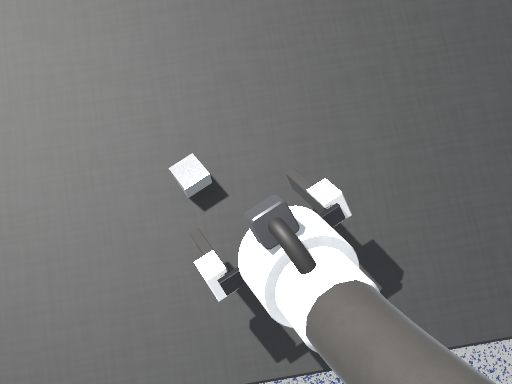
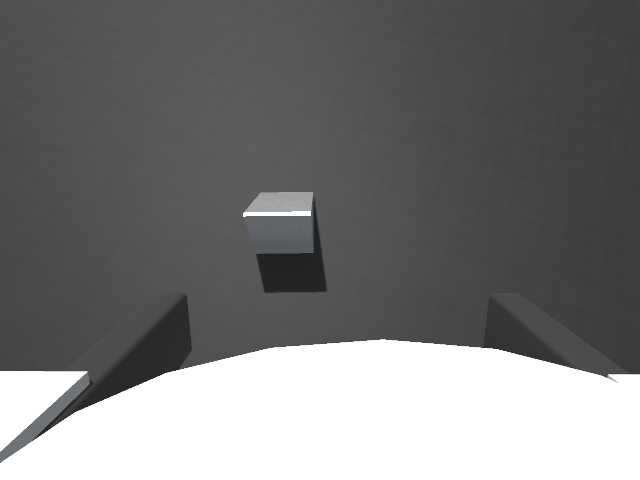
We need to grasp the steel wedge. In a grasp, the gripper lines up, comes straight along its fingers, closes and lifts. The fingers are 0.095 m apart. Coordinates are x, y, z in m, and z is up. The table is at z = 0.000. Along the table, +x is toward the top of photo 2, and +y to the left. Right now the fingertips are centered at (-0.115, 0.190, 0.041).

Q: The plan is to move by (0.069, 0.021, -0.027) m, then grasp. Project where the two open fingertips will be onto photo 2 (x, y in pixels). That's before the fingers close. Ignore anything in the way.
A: (191, 203) and (385, 202)

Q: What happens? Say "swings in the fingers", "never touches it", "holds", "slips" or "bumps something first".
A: holds
